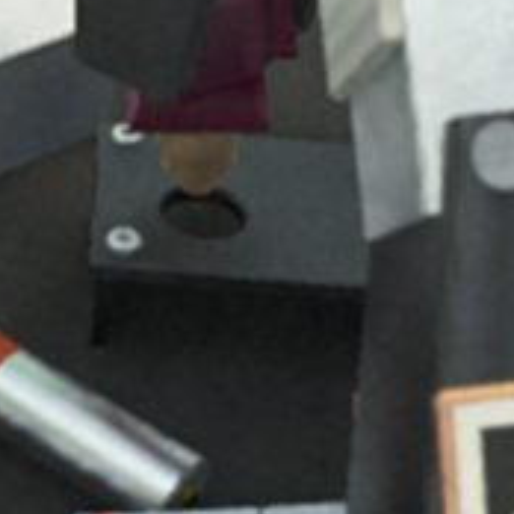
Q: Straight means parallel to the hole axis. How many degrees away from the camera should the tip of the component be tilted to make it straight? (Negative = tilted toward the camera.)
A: -13°

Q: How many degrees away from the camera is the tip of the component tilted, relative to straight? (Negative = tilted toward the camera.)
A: 13°

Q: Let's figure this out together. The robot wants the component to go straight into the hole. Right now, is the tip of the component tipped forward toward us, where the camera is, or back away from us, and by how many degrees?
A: Back away from us, 13 degrees.

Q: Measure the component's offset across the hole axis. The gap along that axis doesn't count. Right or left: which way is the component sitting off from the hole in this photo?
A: left

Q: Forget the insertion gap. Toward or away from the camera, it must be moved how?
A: Toward the camera

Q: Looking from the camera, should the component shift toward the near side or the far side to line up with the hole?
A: Near side

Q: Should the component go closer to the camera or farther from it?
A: Closer

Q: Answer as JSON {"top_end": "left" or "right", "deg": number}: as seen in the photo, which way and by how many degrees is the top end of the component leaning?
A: {"top_end": "left", "deg": 7}

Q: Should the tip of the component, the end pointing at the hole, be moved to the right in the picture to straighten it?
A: No
